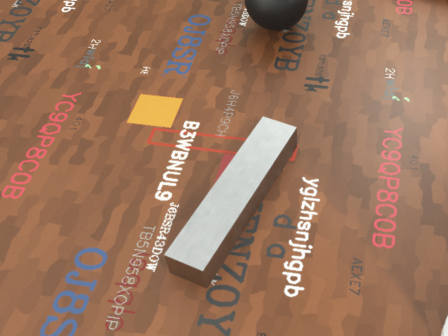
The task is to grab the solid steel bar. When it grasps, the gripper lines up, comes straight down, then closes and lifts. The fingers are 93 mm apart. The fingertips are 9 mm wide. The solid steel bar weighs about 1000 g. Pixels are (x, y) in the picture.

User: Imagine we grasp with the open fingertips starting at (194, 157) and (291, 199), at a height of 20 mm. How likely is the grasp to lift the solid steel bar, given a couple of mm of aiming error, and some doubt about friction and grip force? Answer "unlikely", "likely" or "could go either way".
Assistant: could go either way
